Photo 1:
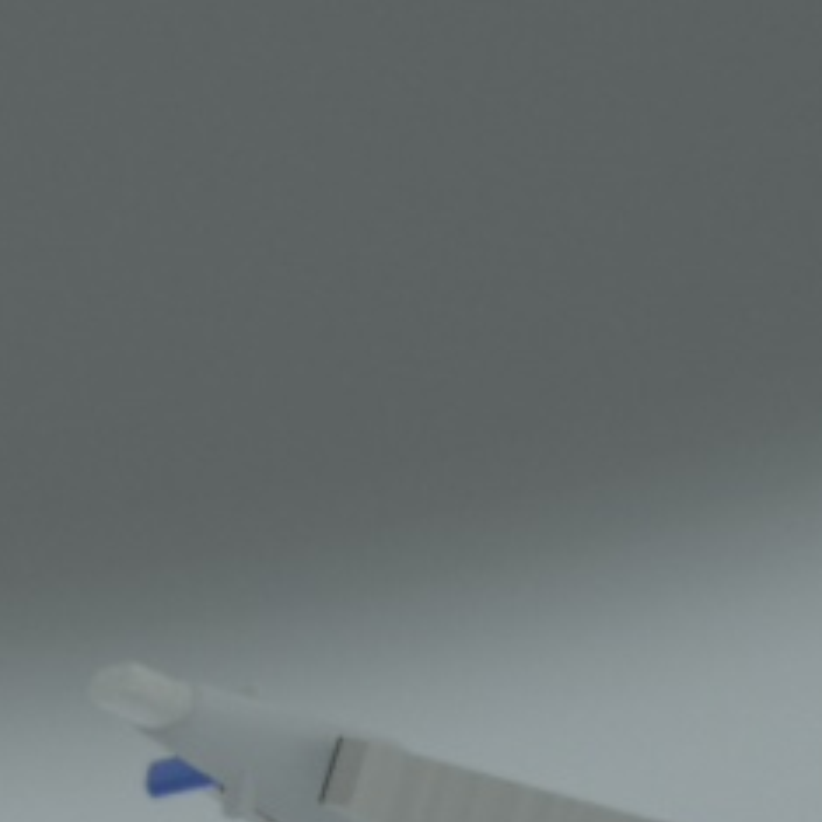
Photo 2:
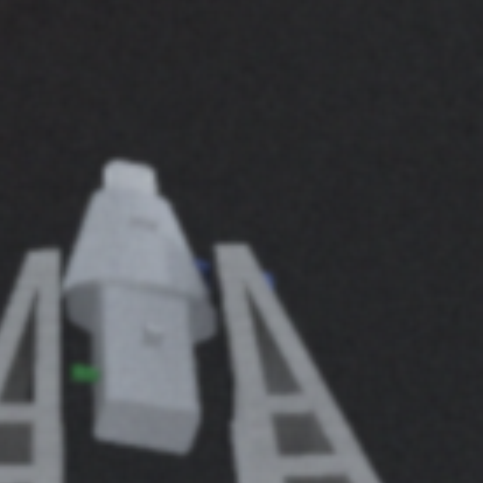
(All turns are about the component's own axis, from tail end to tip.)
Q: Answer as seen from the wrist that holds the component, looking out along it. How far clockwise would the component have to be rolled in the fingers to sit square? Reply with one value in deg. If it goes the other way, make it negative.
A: -15

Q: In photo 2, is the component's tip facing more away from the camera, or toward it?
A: away
